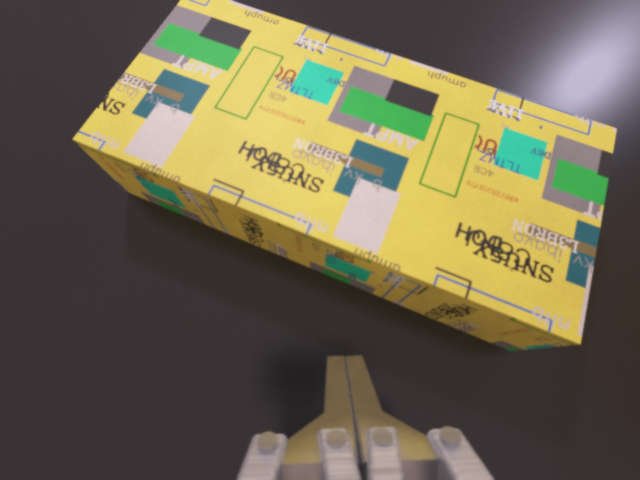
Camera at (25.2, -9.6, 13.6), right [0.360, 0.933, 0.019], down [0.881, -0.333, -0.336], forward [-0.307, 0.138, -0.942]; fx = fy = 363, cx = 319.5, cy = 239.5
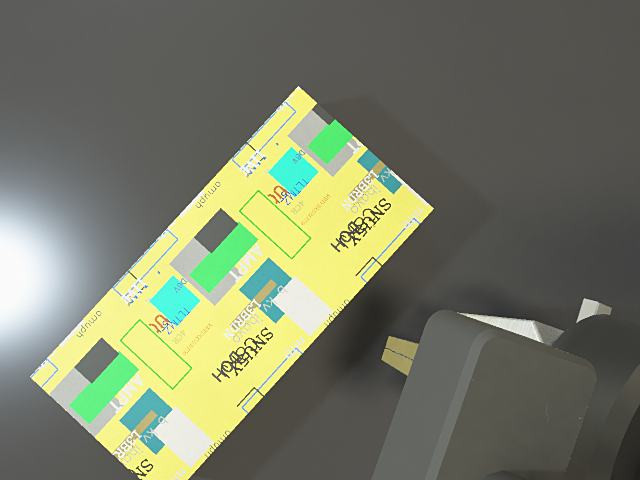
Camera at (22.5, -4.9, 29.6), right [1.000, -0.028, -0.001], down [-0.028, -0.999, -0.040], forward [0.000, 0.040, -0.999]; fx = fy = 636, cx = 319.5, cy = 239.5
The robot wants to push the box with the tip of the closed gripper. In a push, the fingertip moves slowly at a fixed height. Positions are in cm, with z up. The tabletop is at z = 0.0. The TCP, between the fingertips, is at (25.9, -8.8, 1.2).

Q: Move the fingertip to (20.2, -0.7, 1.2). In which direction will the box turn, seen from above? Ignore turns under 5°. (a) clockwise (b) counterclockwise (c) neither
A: b

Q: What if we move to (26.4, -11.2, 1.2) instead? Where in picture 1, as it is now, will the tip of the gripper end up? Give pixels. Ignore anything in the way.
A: (278, 430)
